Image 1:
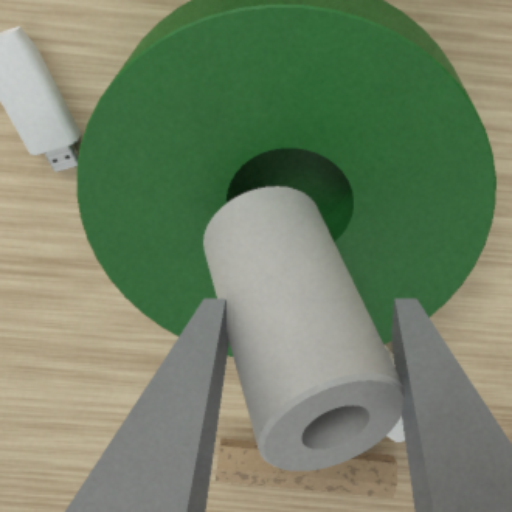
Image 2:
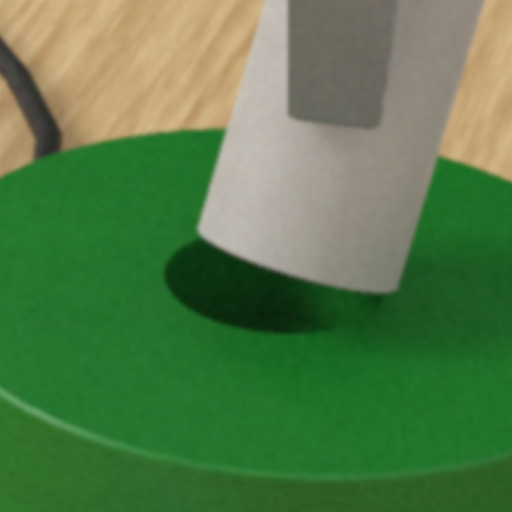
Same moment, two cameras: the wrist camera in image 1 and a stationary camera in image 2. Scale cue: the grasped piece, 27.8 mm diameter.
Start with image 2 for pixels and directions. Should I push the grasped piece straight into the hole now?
No. Swing the grasped piece's rear end 12 deg to the left and 17 deg toward the viewer, pivoting on its tip. Shift the grasped piece 3 mm to the left and 6 mm away from the viewer. Then slide it straight in.

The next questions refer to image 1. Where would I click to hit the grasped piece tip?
(263,233)

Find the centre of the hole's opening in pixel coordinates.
(290,204)

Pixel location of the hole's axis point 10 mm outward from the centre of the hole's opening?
(288,228)

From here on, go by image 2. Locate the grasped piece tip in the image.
(297,257)

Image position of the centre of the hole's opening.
(274,279)

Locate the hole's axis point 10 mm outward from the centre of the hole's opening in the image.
(279,214)

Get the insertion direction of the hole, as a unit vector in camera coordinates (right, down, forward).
[-0.05, 0.89, 0.46]

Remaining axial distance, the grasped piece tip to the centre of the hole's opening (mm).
7 mm

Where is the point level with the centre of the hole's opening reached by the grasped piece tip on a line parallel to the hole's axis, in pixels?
(293,303)

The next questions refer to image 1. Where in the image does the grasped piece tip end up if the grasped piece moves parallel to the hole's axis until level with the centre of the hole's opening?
(264,216)

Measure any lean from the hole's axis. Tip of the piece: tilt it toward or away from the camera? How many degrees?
Away, 9°

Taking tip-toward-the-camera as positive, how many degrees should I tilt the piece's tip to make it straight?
-9 degrees
